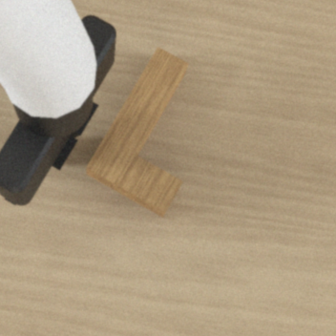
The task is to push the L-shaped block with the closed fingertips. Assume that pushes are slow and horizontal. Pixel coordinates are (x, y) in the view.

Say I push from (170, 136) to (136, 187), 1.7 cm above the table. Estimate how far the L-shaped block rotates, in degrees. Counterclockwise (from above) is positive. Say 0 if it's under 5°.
-15
